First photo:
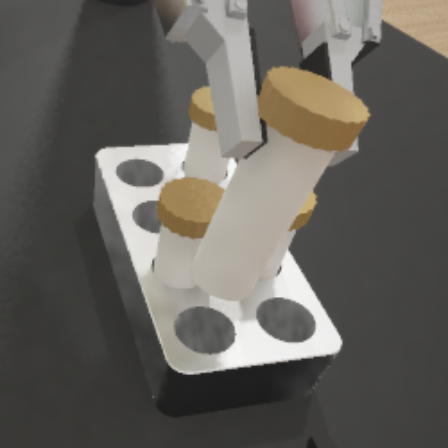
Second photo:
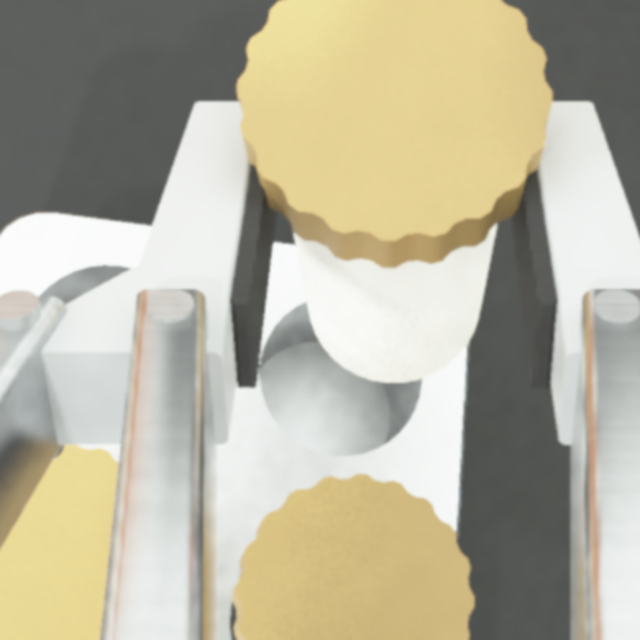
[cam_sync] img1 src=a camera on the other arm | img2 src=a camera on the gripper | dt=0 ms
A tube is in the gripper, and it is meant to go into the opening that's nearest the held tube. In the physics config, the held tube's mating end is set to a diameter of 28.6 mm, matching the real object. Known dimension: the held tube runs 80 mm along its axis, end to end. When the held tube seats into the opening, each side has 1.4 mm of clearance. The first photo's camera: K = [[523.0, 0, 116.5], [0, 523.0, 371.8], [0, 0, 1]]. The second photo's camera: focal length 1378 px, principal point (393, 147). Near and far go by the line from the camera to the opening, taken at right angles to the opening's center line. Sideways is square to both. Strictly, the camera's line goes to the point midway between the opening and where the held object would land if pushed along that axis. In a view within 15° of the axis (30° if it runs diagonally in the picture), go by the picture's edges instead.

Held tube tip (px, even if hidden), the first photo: (219, 279)
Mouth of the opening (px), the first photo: (205, 329)
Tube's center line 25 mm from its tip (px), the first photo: (244, 233)
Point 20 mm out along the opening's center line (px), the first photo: (214, 302)
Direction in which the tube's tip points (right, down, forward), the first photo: [-0.25, 0.61, 0.75]
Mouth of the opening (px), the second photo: (341, 373)
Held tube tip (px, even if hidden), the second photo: (394, 299)
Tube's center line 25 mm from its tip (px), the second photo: (394, 251)
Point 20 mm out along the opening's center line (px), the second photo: (357, 346)
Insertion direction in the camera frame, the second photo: [-0.18, 0.39, 0.90]
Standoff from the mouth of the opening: 38.4 mm
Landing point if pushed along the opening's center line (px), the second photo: (359, 357)
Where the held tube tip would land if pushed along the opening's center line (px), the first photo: (201, 335)
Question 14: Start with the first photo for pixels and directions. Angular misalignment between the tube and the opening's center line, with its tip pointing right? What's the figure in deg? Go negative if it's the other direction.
-8
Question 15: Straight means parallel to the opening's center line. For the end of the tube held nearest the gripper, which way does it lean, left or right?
right
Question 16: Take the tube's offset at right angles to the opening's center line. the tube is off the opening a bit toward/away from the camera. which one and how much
toward, 4.6 mm
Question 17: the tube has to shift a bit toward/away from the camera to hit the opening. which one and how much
away, 4.6 mm
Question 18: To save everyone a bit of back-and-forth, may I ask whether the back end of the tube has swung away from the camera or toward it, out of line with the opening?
Away
